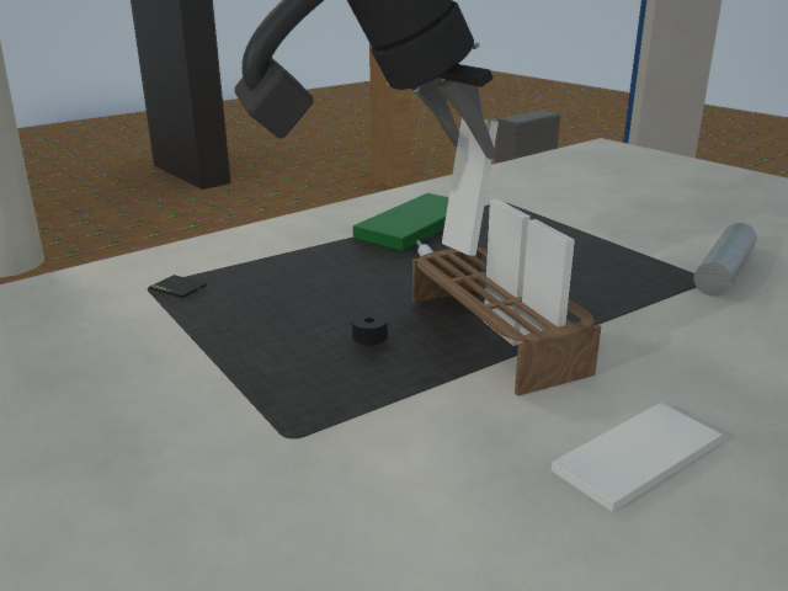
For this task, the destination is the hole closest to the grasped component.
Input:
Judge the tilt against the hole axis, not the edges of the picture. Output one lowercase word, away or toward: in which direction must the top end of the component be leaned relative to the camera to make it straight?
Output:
toward
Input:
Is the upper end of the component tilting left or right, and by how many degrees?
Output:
Right, 7 degrees
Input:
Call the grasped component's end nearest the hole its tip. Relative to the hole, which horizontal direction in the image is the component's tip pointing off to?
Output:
Left
